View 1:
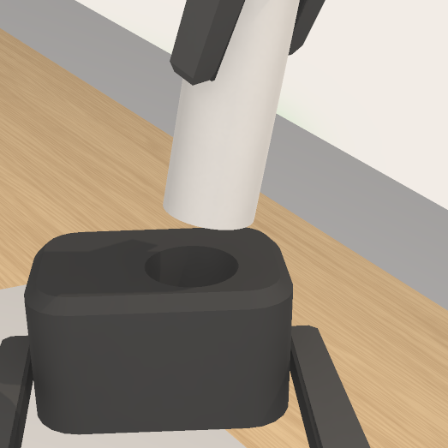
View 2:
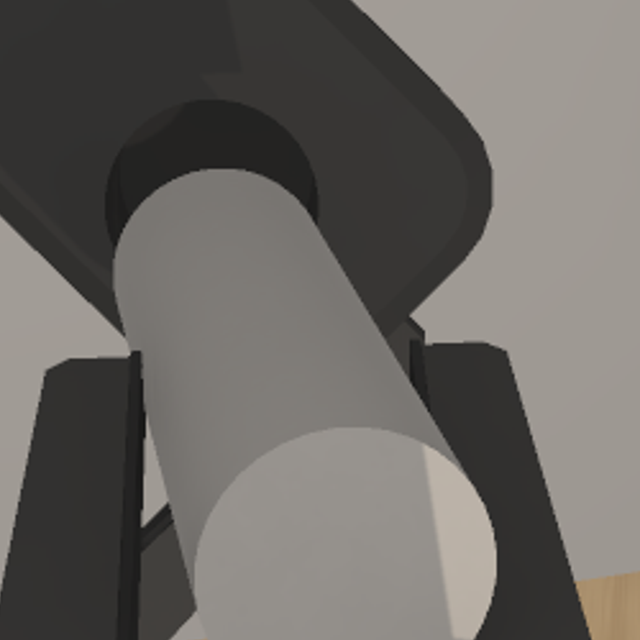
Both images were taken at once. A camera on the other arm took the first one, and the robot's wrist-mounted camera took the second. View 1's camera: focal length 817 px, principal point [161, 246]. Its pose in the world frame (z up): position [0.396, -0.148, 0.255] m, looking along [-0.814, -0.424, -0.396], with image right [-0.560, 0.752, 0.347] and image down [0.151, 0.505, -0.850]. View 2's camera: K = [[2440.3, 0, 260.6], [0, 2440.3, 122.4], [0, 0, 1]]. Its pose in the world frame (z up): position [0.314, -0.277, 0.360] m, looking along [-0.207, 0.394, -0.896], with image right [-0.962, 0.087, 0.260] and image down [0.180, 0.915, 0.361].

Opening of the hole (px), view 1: [191, 265]
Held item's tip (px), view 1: [208, 211]
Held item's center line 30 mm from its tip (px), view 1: [242, 21]
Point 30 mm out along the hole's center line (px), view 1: [188, 88]
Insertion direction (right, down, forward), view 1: [0.03, 0.91, 0.42]
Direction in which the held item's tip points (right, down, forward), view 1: [-0.14, 0.90, 0.40]
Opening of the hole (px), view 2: [211, 205]
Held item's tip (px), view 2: [219, 272]
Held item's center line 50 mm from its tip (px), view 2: [334, 544]
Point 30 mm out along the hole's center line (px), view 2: [202, 269]
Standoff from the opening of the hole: 10.5 mm
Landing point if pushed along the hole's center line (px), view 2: [221, 249]
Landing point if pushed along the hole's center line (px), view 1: [208, 269]
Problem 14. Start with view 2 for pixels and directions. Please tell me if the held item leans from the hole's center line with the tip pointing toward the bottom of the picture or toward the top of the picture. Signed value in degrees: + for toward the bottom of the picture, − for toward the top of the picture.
-7
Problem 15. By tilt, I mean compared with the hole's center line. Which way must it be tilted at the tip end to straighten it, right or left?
right
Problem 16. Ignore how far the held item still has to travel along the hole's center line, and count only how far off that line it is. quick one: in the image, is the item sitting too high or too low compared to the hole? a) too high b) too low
b
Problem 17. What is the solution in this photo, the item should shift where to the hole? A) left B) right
A
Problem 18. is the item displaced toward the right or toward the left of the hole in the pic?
toward the right
